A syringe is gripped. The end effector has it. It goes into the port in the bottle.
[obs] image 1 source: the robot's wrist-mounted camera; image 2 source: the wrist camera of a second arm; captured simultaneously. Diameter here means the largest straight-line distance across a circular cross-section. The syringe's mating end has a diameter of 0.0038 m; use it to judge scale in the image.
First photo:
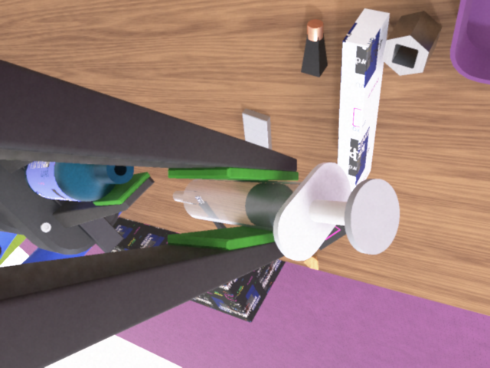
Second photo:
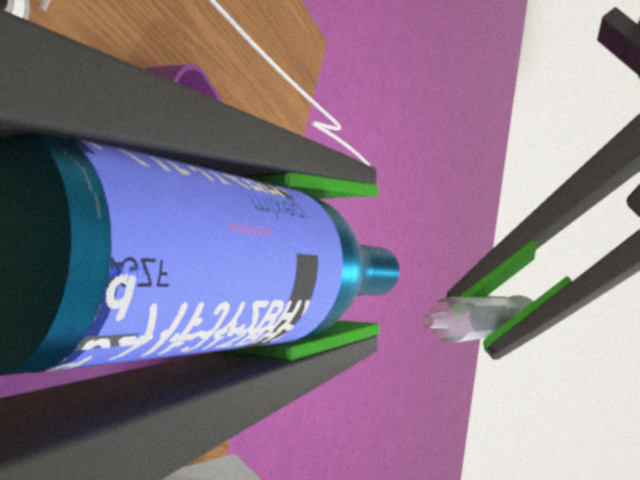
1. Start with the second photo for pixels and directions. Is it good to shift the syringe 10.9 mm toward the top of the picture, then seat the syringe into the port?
Yes. It's already straight, so go ahead.
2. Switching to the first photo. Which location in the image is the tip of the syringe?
[177, 195]
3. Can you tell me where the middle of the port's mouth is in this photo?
[120, 169]
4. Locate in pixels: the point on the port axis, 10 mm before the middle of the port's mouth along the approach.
[133, 168]
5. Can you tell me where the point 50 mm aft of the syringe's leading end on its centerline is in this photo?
[287, 207]
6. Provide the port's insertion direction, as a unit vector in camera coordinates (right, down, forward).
[-0.62, -0.01, 0.79]
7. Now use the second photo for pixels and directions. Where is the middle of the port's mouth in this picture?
[377, 271]
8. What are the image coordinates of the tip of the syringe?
[427, 321]
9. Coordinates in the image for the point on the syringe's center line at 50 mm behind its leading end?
[495, 316]
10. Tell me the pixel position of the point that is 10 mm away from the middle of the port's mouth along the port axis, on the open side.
[398, 272]
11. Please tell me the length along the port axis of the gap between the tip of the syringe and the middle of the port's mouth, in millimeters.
25.8 mm
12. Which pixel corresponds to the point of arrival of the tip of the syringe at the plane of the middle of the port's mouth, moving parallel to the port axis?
[378, 326]
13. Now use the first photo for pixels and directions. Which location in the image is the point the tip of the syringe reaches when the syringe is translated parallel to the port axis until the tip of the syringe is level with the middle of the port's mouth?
[140, 194]
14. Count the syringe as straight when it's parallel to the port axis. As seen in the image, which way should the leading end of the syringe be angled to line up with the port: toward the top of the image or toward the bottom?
bottom
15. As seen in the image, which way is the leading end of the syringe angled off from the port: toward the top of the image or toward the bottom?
top
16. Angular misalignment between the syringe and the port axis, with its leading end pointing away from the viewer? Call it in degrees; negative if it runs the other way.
+1
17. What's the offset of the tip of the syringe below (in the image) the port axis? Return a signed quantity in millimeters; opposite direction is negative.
+8.4
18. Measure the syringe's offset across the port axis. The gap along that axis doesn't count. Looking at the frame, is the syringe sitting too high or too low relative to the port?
Too low
